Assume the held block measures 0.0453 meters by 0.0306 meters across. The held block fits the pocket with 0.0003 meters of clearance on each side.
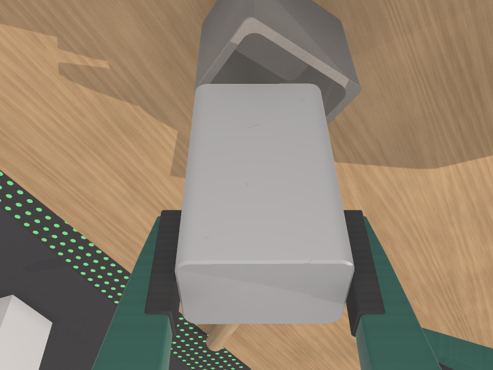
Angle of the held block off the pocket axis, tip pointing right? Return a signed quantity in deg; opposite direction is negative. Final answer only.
0.0

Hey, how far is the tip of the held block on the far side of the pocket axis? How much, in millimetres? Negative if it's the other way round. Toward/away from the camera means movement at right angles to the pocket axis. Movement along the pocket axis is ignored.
6.0

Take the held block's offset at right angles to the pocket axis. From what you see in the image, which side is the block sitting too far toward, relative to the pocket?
The left

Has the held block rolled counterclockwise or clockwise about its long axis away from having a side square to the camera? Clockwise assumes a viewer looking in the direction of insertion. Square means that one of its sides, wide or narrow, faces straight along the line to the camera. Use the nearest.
clockwise

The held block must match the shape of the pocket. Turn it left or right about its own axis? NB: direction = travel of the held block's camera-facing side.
right

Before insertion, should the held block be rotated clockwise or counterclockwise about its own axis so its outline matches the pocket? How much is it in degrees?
clockwise, 34.3°

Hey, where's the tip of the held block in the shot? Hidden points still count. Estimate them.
(257, 117)

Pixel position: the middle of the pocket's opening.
(277, 91)

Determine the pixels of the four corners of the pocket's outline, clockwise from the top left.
(250, 27), (351, 91), (299, 143), (203, 91)

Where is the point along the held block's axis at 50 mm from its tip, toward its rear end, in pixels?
(260, 218)

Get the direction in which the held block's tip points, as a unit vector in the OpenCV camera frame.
[-0.01, -0.71, 0.70]

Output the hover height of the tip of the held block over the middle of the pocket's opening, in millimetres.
7.2 mm

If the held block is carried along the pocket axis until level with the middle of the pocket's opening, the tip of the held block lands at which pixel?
(257, 105)

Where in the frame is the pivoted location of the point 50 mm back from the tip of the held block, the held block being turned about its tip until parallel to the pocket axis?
(260, 218)
